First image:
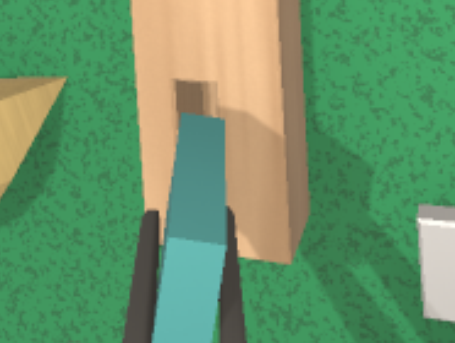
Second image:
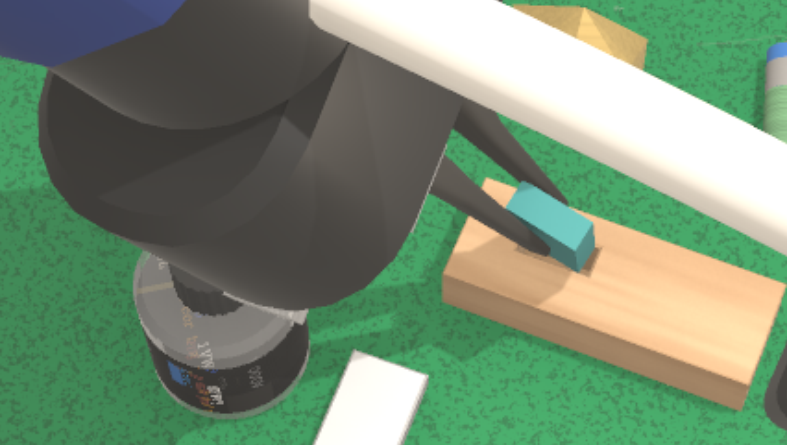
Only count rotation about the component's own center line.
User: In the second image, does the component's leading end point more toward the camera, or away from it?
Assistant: away
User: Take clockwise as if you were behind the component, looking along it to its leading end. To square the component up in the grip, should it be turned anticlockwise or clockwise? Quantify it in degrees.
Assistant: 11° anticlockwise
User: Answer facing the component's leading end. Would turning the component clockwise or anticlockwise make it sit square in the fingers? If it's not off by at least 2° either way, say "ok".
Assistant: clockwise
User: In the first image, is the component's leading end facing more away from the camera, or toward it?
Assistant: away
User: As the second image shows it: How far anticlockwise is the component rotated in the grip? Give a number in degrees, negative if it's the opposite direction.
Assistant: -11
